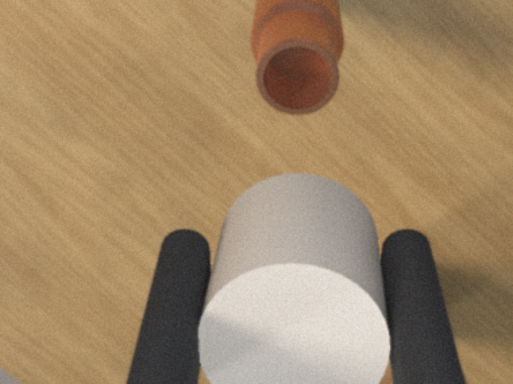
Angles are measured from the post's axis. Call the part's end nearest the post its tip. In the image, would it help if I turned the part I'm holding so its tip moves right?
No
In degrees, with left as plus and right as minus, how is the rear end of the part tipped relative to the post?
+2°
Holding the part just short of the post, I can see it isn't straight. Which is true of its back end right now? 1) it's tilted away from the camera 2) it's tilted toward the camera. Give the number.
2
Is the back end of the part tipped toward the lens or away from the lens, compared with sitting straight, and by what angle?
Toward the lens, 4°
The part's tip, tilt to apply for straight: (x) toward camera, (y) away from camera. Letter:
x
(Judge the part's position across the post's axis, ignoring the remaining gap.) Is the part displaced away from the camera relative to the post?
No
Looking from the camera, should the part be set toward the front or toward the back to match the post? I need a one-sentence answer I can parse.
It should be set toward the back.
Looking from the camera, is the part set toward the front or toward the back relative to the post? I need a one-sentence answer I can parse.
It is set toward the front.
